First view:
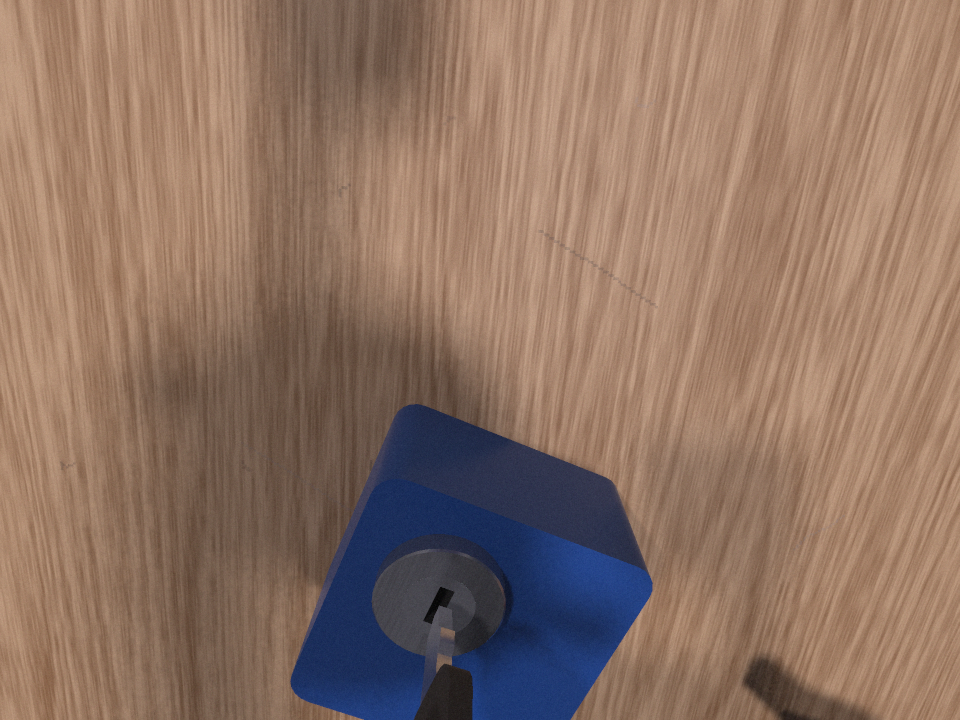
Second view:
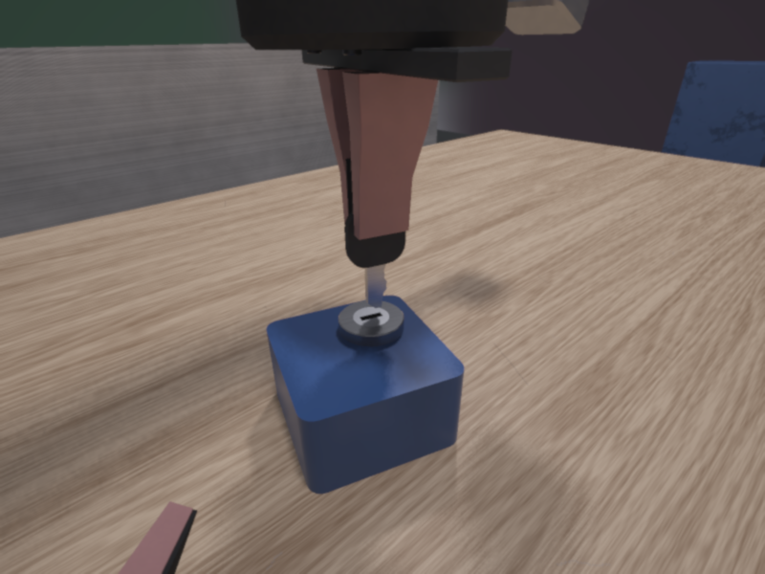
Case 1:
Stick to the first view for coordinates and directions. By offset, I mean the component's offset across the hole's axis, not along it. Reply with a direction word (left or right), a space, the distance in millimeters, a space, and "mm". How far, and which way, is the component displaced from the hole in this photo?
right 1.0 mm

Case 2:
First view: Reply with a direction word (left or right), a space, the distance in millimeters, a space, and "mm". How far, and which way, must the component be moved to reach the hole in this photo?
left 1.0 mm

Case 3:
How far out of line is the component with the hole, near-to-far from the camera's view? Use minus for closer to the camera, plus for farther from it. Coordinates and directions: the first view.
-2.5 mm

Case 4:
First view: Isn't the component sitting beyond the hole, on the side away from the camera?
No
